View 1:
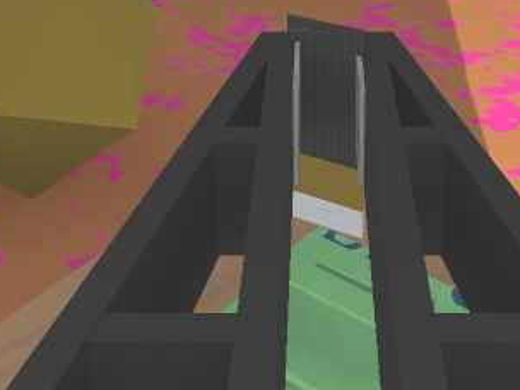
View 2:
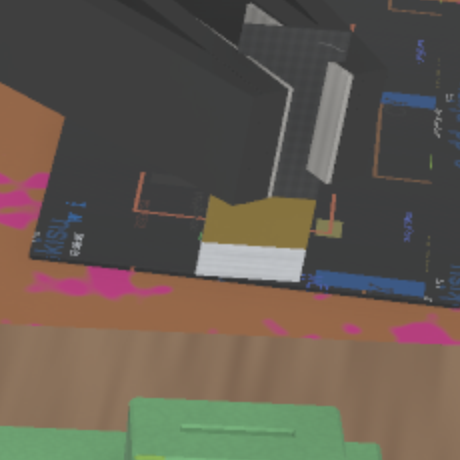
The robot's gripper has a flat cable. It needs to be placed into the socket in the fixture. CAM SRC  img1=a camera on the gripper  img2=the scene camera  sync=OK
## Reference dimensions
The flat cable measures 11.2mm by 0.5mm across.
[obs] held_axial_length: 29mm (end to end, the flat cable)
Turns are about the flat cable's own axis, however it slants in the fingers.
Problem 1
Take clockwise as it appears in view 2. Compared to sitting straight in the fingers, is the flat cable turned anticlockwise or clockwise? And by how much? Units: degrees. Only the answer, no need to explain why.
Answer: 29 degrees clockwise
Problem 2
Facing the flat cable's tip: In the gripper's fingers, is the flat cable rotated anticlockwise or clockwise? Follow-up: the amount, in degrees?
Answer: 29 degrees anticlockwise
